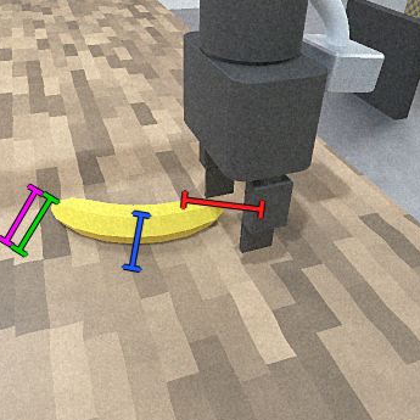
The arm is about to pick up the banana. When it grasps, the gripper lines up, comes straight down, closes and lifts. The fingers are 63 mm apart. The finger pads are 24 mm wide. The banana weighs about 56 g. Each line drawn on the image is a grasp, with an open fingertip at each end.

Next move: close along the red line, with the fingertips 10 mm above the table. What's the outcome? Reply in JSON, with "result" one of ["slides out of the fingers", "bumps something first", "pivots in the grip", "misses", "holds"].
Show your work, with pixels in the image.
Open fingertips: (184, 199) and (261, 209)
Way in: clear.
The fingers overlap it by 10 mm from their tips.
They meet a corner or a slope.
That's too steep for friction to hold.
Answer: {"result": "slides out of the fingers"}
